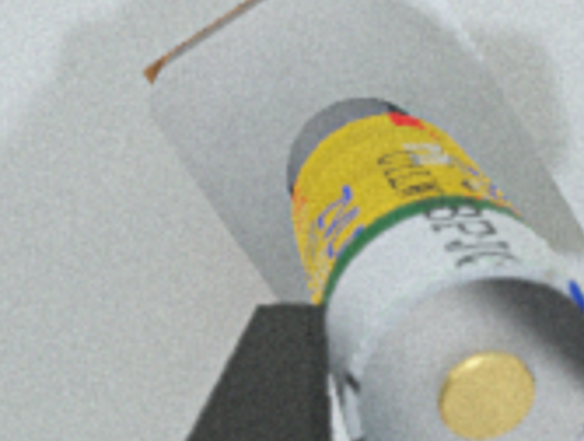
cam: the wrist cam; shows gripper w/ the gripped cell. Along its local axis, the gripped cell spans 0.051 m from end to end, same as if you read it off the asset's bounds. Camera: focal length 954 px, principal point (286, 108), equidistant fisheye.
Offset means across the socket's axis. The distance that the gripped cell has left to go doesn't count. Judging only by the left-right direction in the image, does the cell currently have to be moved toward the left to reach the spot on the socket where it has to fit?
No

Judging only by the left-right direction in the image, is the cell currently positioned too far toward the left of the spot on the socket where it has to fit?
Yes

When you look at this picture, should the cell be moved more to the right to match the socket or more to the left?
right

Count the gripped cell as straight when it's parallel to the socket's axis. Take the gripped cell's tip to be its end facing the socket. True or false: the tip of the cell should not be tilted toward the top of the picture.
True

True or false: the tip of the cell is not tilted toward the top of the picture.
False

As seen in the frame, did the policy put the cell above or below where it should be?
Above

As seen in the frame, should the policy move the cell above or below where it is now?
Below
